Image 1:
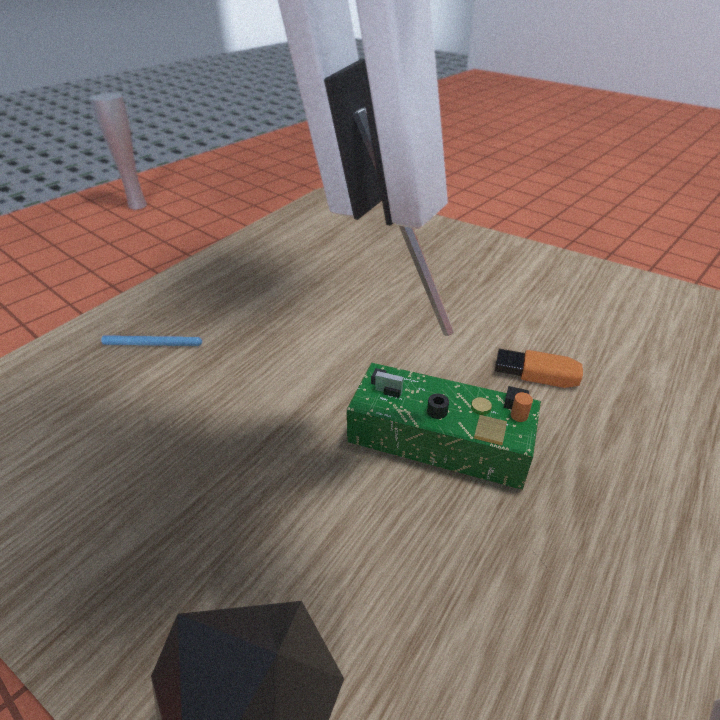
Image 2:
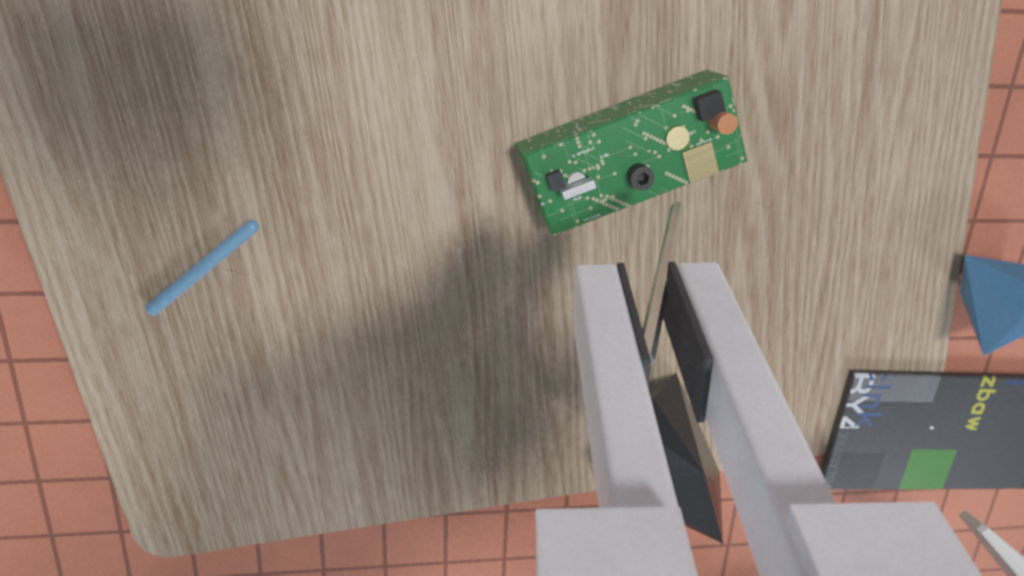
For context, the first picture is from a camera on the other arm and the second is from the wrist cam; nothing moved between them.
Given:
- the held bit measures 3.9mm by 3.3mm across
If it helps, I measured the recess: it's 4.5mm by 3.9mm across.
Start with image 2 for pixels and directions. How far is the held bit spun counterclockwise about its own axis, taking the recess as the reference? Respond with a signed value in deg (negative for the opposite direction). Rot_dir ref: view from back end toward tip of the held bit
-18
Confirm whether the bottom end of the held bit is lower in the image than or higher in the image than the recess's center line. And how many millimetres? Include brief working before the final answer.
Tip at [677, 206], recess at [642, 178]
Gap along the axis ≈ 31.1 mm
Pushed straight in, it lands at [645, 178]
Its miss has a component of 0.2 px up in the image
Scale that way ≈ 3.12 px/mm
Offset = 0.2 / 3.12 = 0.1 mm
Final answer: 0.1 mm higher
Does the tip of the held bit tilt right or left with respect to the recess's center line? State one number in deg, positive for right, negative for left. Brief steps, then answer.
Tip at [677, 206]
50 mm back along its center line: [657, 301]
If it were straight, that would be at [753, 272]
The difference has a component of 85.2 px left
At about 4.37 px/mm, that's 85.2 / 4.37 = 19.5 mm
Its back end leans asin(19.5 / 50) = 23° that way, so its tip points right
Final answer: 23
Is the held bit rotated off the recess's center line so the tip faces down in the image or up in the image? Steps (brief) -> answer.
Tip at [677, 206]
50 mm back along its center line: [657, 301]
If it were straight, that would be at [753, 272]
The difference has a component of 32.9 px down in the image
At about 4.22 px/mm, that's 32.9 / 4.22 = 7.8 mm
Its back end leans asin(7.8 / 50) = 9° that way, so its tip points up in the image
Final answer: Up
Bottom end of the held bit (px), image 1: [449, 333]
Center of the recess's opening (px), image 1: [438, 400]
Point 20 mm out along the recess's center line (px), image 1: [444, 358]
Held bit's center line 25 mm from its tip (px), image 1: [422, 267]
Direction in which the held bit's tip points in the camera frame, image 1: [0.41, 0.78, 0.48]
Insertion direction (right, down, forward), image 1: [0.01, 0.77, 0.64]
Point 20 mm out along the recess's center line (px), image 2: [662, 196]
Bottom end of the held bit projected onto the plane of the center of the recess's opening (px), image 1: [440, 401]
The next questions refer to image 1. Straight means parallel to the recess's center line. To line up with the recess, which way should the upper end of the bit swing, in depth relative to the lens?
Toward the lens
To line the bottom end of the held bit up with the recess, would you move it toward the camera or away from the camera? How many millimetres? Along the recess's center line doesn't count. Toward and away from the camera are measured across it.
0.3 mm away
